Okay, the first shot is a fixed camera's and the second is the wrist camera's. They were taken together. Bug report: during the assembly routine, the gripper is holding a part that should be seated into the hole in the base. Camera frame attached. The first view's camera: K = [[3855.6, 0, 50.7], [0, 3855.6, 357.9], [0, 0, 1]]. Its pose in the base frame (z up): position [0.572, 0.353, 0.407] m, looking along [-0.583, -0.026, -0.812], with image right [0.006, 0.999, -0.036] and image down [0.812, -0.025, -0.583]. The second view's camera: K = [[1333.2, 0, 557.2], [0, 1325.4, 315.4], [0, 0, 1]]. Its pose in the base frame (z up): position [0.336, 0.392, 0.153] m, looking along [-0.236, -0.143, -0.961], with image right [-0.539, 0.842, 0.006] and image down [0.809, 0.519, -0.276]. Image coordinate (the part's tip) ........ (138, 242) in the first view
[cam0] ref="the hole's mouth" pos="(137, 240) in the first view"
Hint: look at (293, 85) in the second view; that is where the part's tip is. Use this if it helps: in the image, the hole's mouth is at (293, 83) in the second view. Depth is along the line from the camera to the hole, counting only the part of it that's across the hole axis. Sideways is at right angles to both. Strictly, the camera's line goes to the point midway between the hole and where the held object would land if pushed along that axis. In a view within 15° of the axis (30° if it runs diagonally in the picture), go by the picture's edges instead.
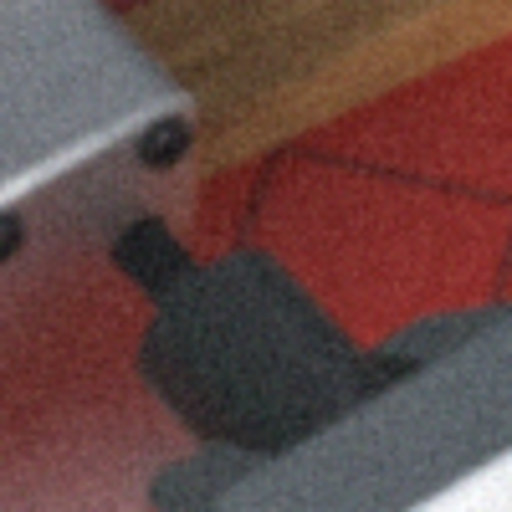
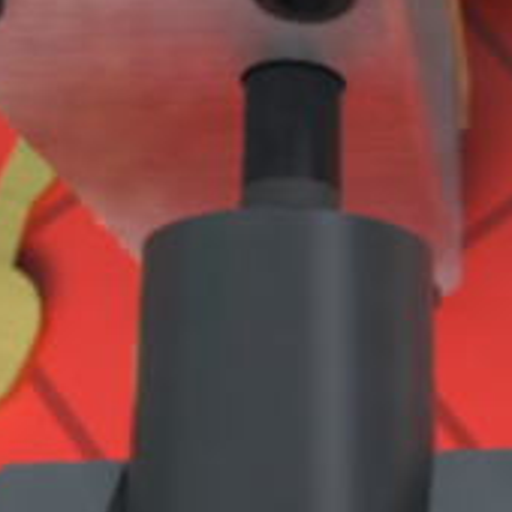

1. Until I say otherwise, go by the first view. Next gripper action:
It's lined up and straight, so slide it straight in.
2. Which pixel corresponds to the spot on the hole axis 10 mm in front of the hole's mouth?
(190, 298)
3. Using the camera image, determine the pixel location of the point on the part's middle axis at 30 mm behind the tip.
(301, 418)
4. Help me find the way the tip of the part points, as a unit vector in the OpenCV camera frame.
[-0.57, -0.65, 0.50]
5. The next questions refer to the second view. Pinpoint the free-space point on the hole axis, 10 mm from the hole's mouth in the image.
(290, 209)
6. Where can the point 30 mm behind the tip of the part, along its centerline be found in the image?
(285, 489)
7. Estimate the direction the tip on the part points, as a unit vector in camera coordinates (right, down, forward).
[-0.04, -0.96, 0.28]
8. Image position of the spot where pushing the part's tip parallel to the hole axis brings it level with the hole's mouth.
(293, 83)
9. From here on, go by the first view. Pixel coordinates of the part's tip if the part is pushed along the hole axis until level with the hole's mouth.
(137, 241)
